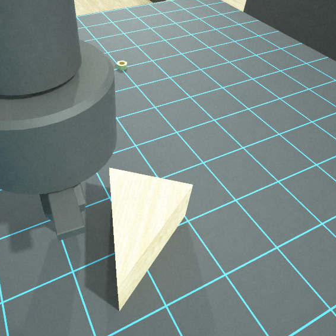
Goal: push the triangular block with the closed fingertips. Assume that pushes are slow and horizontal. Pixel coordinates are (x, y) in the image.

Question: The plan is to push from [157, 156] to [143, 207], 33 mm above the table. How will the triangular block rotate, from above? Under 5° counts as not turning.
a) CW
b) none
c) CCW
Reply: b

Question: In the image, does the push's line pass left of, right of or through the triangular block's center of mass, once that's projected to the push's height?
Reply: Through it

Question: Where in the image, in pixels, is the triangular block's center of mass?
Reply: [140, 222]

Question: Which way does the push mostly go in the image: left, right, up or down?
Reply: down
